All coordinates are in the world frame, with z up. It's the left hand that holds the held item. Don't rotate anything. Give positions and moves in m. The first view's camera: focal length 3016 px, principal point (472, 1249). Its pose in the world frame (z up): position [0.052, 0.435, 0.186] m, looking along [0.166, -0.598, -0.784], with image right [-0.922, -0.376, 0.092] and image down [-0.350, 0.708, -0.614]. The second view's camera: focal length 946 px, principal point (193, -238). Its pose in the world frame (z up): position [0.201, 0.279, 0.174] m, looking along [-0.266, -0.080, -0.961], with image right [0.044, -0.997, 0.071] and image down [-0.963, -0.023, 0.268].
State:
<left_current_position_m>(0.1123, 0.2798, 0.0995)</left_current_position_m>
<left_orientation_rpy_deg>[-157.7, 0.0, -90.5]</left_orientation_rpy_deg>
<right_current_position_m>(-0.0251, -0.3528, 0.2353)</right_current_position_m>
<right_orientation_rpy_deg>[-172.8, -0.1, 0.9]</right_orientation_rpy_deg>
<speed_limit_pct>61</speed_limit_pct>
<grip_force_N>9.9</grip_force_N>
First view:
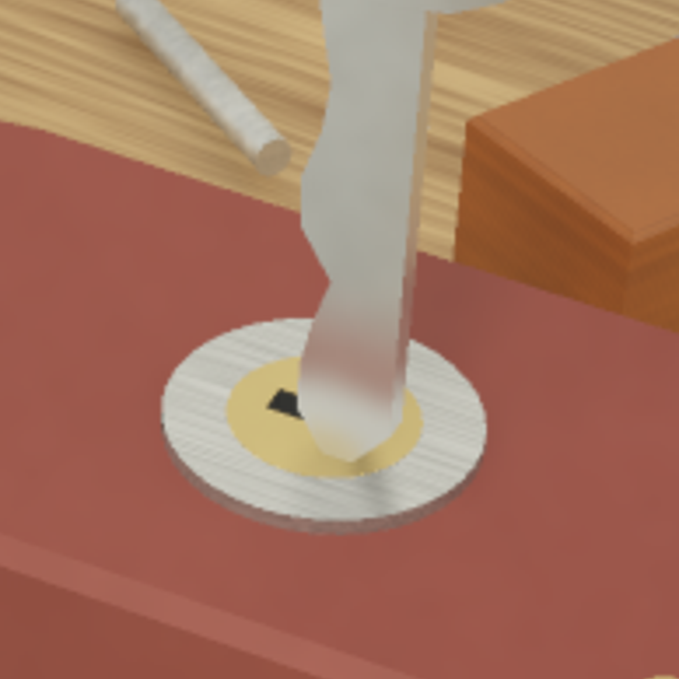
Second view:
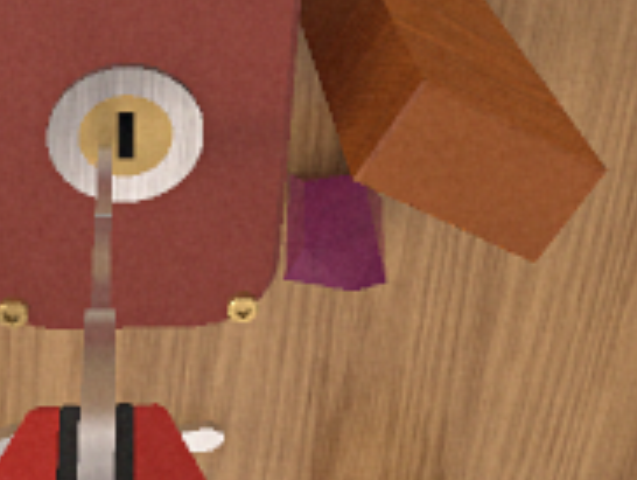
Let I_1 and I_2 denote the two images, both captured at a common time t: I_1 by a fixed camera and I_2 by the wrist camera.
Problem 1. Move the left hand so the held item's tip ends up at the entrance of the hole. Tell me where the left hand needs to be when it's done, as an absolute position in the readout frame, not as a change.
(0.1149, 0.2769, 0.0994)

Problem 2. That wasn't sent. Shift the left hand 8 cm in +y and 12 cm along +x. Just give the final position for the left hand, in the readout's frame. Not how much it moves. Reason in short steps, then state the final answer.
Now at (0.1123, 0.2798, 0.0995)
Move by (0.1200, 0.0800, 0.0000)
x: 0.1123 + 0.1200 = 0.2323
y: 0.2798 + 0.0800 = 0.3598
z: 0.0995 + 0.0000 = 0.0995
So: (0.2323, 0.3598, 0.0995)
